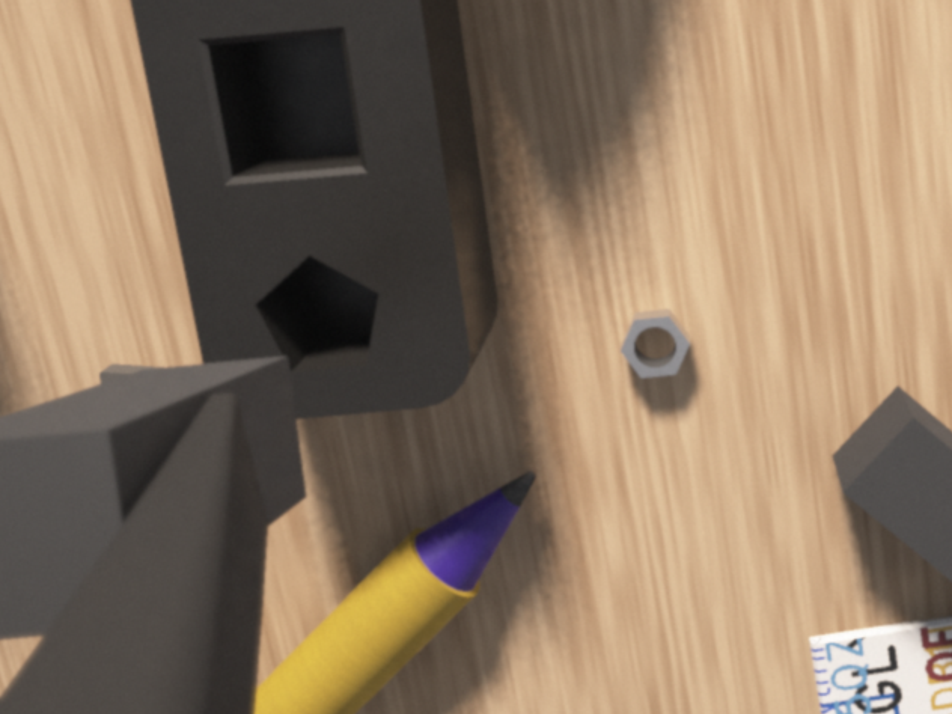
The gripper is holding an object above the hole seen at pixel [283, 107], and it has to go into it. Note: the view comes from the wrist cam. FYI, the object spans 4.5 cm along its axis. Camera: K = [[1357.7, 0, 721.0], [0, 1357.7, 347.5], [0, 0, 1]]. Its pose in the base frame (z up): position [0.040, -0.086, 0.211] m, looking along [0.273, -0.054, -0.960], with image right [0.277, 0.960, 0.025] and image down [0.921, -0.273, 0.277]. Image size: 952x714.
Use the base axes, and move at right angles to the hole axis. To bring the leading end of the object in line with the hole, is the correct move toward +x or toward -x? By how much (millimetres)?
31.3 mm -x
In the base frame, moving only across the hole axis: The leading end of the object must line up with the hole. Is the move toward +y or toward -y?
+y
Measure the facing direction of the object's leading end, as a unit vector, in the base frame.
[0.16, -0.02, -0.99]
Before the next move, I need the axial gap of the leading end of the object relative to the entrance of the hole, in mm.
37.3
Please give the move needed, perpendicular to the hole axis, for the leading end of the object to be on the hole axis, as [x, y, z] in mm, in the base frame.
[-31.3, 7.8, 0.0]
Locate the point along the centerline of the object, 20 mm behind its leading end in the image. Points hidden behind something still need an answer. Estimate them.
[151, 471]
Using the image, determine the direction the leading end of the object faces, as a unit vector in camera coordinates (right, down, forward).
[0.00, -0.12, 0.99]
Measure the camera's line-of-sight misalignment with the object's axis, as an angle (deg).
23
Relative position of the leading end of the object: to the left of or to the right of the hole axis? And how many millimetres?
1.2 mm right
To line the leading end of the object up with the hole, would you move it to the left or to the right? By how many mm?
1.2 mm left
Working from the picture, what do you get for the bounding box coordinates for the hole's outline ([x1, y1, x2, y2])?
[205, 34, 359, 178]
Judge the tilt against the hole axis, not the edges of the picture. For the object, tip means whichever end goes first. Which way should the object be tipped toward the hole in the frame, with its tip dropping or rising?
rising
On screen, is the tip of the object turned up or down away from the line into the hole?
down
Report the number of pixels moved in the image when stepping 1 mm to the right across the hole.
7.6
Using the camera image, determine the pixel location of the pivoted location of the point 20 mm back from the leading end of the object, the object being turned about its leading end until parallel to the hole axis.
[159, 502]
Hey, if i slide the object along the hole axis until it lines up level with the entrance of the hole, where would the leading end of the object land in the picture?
[313, 342]
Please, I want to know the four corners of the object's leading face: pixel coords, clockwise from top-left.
[144, 369], [287, 355], [306, 497], [164, 510]
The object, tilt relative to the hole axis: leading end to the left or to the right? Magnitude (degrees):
1° right
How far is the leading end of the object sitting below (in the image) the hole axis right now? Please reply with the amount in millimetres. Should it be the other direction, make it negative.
32.3
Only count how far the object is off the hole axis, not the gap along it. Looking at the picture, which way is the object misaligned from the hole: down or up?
Down
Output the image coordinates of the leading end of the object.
[225, 433]
